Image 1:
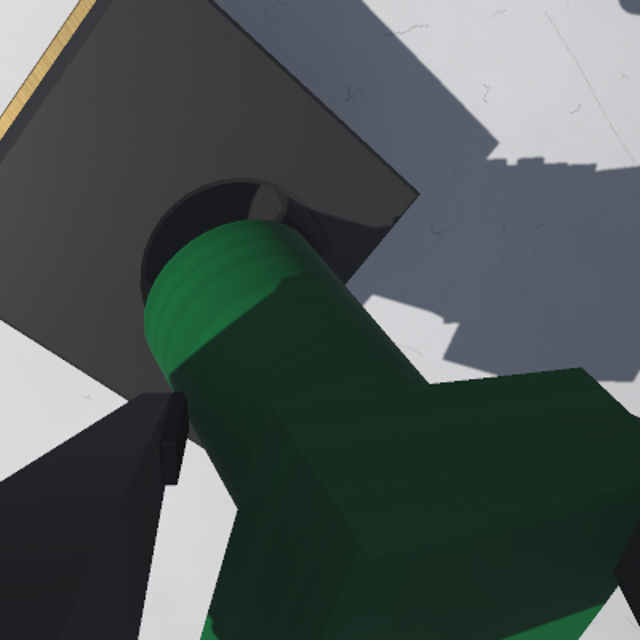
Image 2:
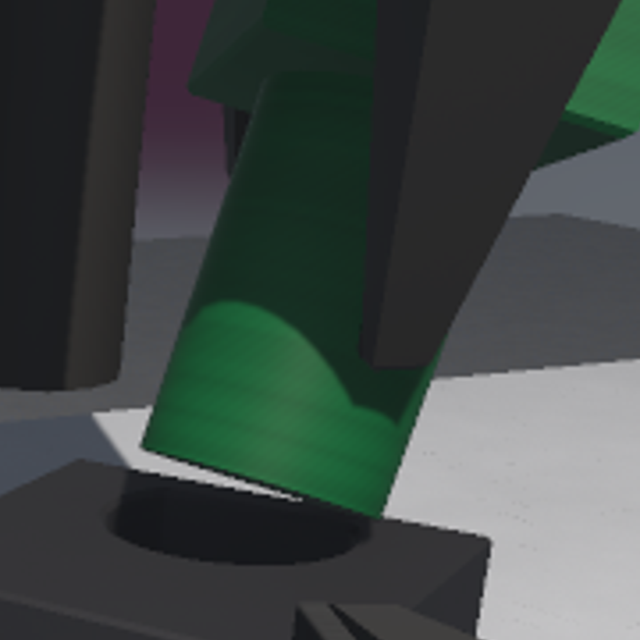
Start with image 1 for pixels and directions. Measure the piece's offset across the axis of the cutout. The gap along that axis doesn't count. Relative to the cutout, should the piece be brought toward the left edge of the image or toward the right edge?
It should be brought toward the right edge.
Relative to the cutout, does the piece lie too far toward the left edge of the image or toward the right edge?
It lies too far toward the left edge.
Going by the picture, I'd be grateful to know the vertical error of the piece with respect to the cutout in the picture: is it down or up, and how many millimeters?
Down, 3.0 mm
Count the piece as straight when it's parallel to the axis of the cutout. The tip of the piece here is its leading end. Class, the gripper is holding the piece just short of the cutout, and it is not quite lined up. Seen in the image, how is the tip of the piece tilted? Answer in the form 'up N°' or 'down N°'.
up 17.4°
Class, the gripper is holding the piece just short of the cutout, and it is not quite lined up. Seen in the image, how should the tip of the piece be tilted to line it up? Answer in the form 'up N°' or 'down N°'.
down 17.4°
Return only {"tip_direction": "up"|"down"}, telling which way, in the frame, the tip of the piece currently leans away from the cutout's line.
{"tip_direction": "up"}
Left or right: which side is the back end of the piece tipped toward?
Right
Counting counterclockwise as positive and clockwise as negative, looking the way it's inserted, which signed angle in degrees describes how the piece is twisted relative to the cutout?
32.1°
